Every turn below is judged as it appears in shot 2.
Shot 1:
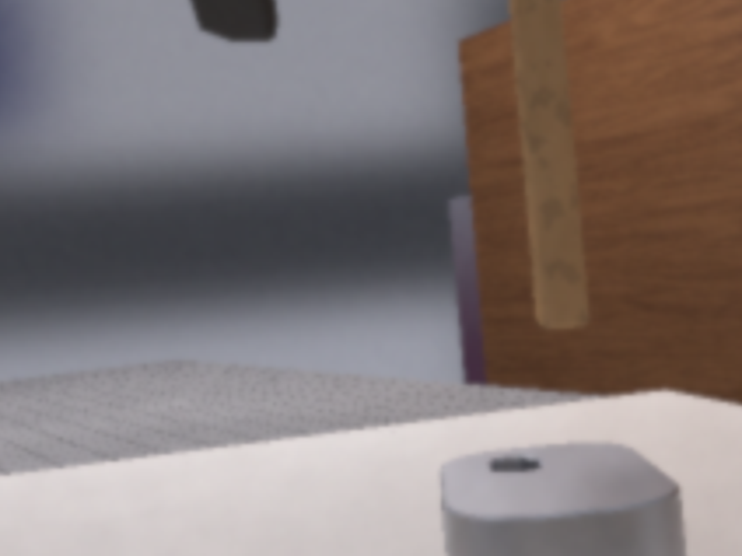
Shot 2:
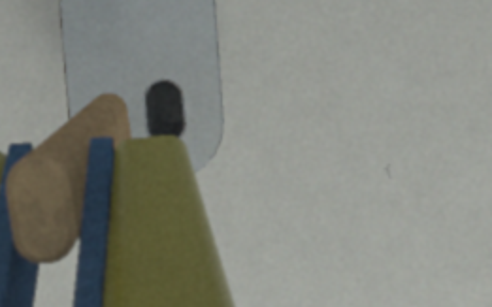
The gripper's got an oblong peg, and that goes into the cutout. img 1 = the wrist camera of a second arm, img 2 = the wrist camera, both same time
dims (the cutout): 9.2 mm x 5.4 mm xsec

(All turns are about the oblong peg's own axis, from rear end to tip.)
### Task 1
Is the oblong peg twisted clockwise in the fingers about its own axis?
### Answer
No
